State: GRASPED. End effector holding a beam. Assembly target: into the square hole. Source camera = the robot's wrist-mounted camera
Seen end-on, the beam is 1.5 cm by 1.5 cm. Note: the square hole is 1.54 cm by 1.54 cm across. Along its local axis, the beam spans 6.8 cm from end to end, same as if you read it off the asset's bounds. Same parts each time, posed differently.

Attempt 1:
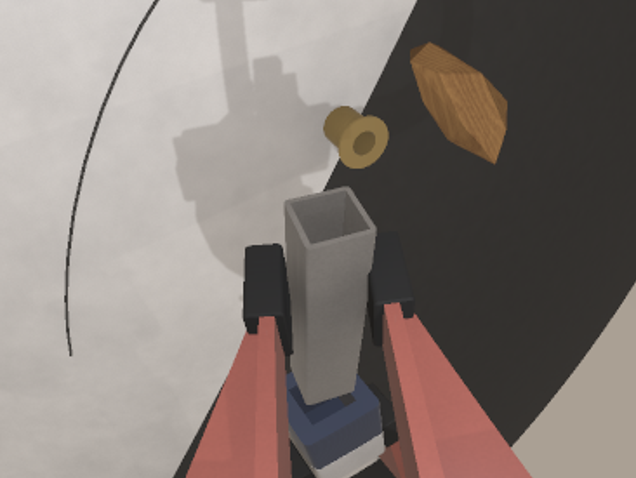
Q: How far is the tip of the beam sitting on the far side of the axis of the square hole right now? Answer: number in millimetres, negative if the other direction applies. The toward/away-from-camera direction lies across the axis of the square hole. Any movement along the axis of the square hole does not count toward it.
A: 0
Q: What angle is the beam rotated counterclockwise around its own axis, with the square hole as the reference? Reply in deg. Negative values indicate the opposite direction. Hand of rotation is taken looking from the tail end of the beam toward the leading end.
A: -10
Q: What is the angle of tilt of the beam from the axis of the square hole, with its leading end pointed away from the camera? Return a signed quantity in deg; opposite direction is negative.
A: 4
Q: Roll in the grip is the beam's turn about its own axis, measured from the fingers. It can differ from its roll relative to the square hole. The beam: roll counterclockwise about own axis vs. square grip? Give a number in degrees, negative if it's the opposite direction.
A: 17
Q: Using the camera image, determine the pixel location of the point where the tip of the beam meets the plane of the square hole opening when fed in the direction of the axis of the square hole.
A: [326, 393]

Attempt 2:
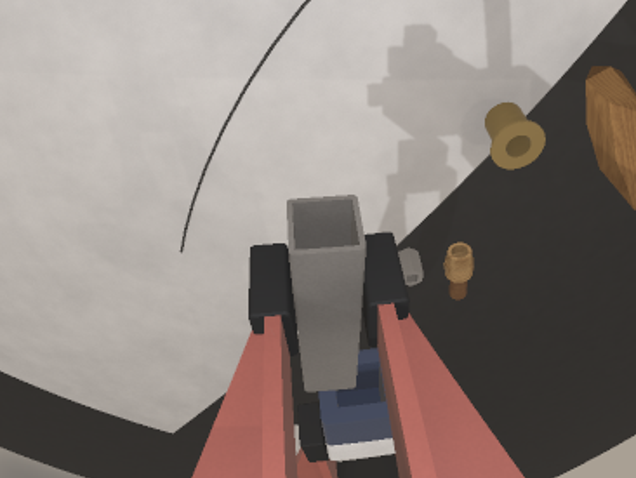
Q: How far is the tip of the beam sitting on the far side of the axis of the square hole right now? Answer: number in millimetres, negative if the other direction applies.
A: -2
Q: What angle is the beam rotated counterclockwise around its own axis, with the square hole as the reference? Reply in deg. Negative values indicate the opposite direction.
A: 0
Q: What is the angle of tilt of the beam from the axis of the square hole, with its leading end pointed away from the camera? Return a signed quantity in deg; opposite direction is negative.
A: 3
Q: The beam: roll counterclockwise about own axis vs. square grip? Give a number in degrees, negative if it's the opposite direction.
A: 0
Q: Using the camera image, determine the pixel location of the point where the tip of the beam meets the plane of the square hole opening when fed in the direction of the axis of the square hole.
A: [331, 390]

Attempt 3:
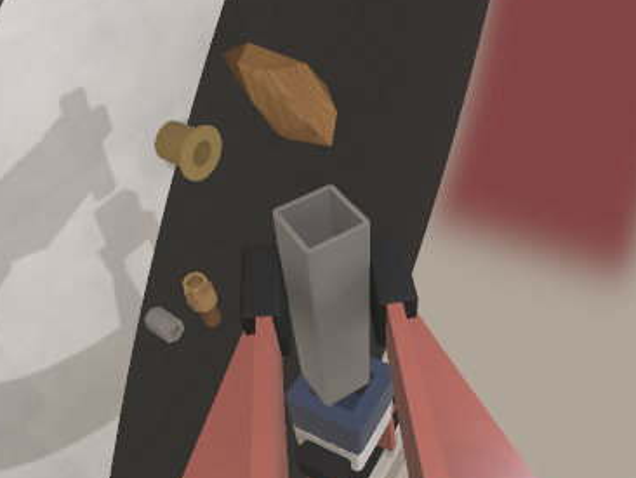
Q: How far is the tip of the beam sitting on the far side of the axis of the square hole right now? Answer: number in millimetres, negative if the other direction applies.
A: -3
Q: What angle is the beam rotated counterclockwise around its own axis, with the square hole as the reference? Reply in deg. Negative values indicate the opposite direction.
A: -28
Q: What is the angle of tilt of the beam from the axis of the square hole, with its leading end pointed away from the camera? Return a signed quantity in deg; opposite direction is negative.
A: 1
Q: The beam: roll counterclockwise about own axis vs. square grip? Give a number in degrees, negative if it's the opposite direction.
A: 27
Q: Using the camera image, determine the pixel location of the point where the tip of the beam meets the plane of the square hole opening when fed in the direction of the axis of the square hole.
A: [336, 391]

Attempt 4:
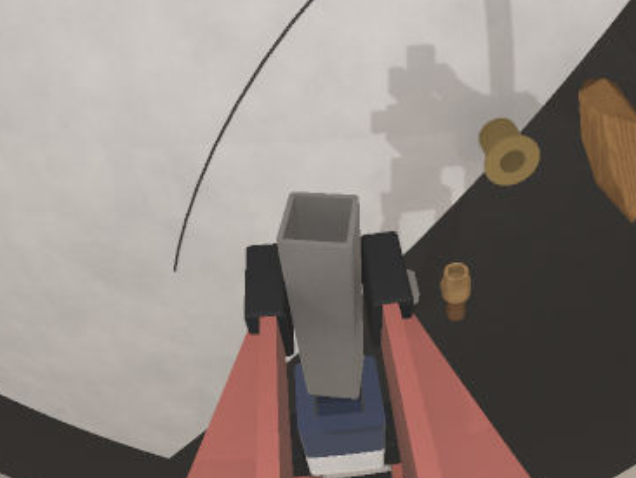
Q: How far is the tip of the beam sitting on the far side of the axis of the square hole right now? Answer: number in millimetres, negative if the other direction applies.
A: 0
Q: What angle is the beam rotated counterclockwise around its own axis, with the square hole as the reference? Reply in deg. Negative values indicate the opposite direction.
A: -13
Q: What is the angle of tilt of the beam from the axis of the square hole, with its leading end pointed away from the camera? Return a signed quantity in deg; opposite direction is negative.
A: 3
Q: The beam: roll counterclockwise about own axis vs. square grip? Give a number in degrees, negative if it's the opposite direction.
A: -13
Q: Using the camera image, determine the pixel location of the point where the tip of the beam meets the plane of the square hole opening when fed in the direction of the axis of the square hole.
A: [338, 393]

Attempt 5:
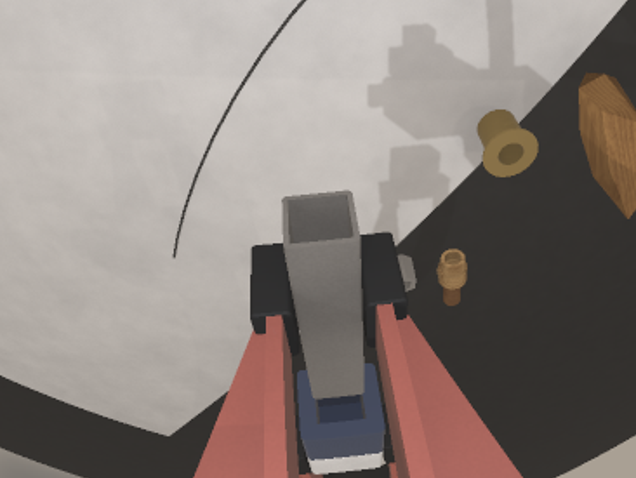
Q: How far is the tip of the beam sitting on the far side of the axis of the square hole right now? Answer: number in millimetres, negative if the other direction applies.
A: 0
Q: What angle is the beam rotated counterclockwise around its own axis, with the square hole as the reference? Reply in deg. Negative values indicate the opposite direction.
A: 0
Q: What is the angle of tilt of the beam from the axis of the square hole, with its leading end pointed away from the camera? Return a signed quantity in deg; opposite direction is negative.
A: 0
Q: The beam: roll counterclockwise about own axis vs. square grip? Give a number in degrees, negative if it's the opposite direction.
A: 0
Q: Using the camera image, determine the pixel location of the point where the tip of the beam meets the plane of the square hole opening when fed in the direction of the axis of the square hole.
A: [339, 400]

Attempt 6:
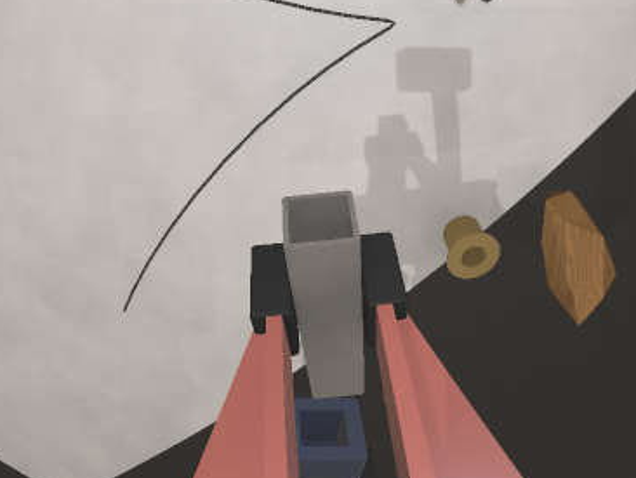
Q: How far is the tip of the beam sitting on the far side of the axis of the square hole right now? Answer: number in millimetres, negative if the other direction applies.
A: 0
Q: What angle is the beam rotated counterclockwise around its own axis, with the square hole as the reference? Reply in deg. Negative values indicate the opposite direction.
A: 0
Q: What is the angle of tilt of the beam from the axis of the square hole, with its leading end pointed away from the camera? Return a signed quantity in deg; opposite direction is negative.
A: 15
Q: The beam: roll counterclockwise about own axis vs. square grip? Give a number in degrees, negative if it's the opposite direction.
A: 0
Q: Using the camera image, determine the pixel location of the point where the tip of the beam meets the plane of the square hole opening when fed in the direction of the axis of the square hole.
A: [323, 427]

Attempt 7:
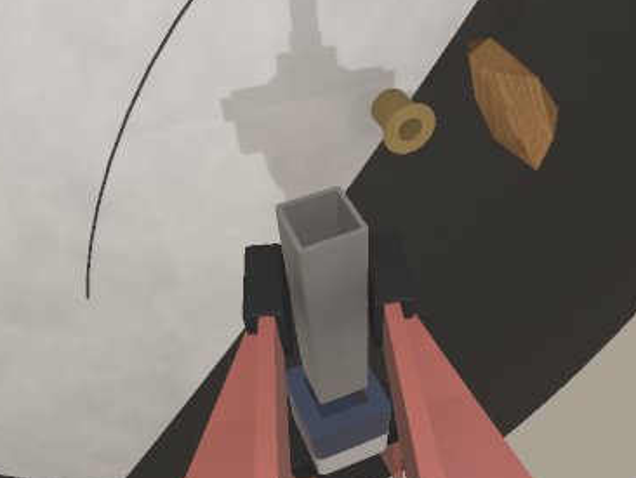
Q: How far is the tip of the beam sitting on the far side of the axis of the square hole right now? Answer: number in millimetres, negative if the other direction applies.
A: 0
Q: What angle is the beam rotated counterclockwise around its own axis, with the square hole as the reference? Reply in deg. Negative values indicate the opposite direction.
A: 0
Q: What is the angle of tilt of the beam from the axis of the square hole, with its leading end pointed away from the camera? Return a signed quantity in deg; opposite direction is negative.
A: 0
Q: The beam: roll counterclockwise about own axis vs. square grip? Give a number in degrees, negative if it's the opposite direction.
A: 18
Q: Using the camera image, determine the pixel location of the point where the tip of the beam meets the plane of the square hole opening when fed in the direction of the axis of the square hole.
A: [335, 390]

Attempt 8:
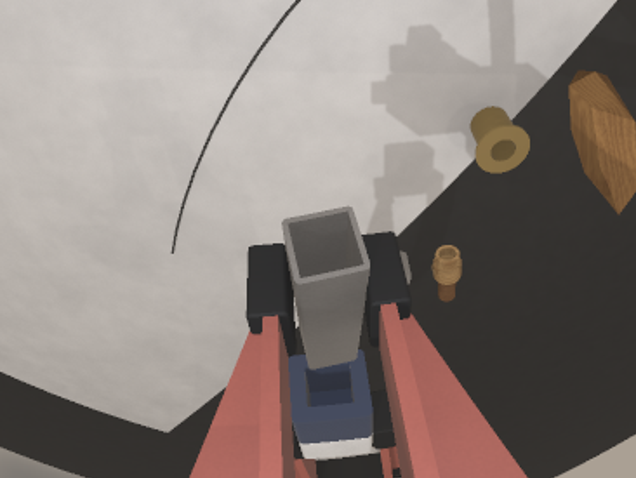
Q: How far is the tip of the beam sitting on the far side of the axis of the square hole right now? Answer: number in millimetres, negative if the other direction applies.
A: 4
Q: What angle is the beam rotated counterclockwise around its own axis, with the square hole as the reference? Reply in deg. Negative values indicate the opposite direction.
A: 8
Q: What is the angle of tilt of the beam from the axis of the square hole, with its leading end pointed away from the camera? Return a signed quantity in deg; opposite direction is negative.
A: 15
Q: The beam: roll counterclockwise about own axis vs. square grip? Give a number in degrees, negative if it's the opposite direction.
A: 8
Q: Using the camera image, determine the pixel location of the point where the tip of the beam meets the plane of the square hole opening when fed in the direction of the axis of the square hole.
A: [331, 373]
